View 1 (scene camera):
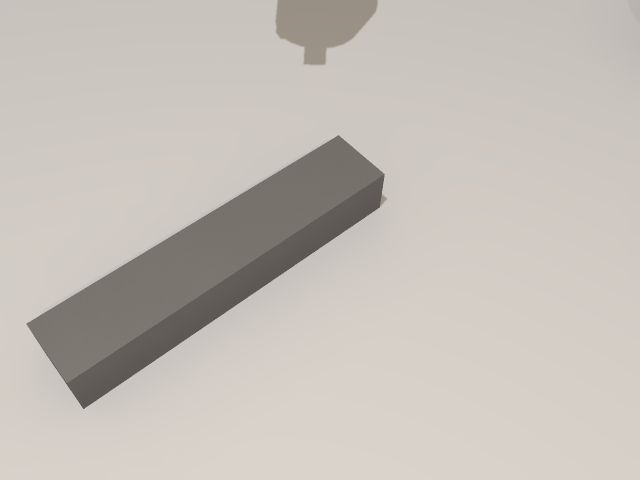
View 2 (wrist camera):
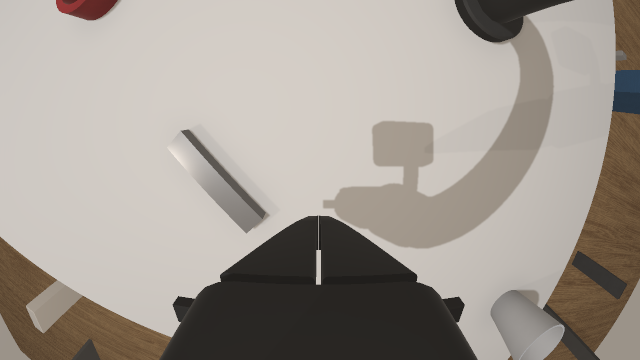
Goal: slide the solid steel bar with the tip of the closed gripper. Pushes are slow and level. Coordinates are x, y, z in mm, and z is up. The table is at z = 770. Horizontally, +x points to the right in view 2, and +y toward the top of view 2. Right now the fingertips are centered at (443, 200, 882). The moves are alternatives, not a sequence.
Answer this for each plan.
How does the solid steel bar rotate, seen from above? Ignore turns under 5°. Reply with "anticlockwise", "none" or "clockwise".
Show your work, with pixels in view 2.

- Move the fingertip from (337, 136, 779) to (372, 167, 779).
Center of mass: (215, 180)
Path: (222, 235) to (250, 210)
Looking along the push, its line passes 47 mm right of the center of mass.
Pushing on the right turns it counterclockwise.
Answer: anticlockwise

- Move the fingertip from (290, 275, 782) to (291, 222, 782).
Center of mass: (215, 180)
Path: (171, 109) to (174, 160)
Looking along the push, its line passes 46 mm right of the center of mass.
Pushing on the right turns it counterclockwise.
Answer: anticlockwise

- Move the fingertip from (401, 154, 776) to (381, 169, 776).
Center of mass: (215, 180)
Path: (278, 221) to (259, 207)
Looking along the push, its line passes 4 mm right of the center of mass.
That leaves almost no lever to turn it.
Answer: none
